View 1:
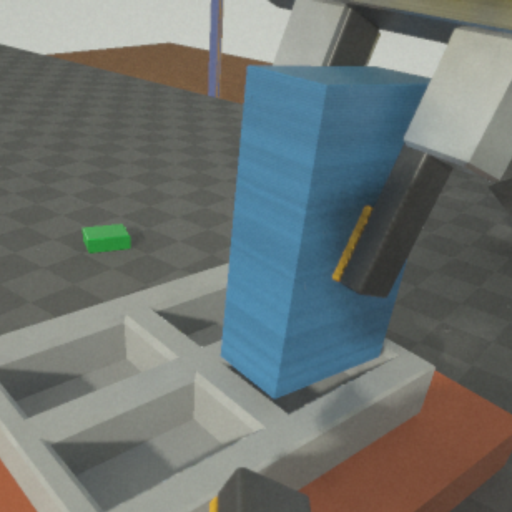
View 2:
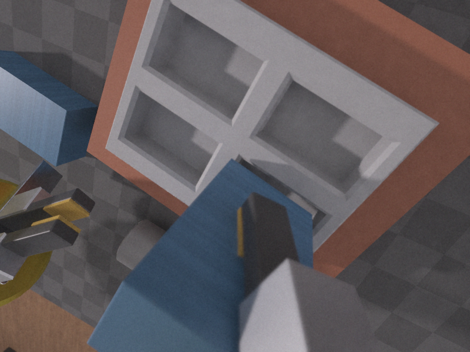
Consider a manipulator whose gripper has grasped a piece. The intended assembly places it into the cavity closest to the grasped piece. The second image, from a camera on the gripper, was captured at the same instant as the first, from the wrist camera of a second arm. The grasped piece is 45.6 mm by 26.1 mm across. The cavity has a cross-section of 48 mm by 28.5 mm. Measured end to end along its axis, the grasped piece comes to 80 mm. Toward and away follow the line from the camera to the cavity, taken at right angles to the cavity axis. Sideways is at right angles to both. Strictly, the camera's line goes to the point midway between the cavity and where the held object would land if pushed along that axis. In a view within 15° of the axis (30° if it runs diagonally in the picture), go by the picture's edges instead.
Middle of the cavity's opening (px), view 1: [311, 358]
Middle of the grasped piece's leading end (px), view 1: [301, 357]
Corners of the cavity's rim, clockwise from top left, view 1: [227, 362], [329, 317], [391, 354], [289, 408]
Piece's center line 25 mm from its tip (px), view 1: [315, 286]
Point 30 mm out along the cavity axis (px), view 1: [326, 275]
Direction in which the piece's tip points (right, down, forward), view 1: [-0.09, 0.81, 0.59]
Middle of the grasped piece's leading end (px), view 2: [256, 205]
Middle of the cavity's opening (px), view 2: [267, 208]
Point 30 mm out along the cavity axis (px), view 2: [251, 243]
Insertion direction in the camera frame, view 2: [0.31, -0.34, 0.89]
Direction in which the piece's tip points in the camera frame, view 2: [0.25, -0.36, 0.90]
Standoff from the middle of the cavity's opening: 3 mm
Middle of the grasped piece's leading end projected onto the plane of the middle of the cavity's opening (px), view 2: [257, 202]
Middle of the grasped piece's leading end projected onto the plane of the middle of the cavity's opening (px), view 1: [300, 364]
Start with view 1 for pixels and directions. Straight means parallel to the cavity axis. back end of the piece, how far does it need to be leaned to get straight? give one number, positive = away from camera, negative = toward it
-3°
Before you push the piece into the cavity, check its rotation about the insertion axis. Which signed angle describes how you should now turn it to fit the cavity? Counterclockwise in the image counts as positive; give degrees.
+3°
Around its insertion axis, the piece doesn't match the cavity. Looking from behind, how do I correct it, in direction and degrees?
Counter-clockwise by 3°
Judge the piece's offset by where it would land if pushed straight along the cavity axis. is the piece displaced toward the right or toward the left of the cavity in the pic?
toward the left
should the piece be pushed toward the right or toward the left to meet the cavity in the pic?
toward the right
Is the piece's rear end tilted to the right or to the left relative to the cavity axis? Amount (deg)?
1° right
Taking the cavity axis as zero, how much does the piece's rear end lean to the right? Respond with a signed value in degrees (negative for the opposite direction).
+1
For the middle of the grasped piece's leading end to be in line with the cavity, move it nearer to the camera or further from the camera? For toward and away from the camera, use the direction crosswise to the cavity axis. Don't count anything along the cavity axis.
Further
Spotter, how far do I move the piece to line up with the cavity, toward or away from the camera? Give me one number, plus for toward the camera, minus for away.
-4 mm
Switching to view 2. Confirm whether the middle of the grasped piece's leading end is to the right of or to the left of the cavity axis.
Left
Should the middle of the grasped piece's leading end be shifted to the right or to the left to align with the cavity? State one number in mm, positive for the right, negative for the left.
+5
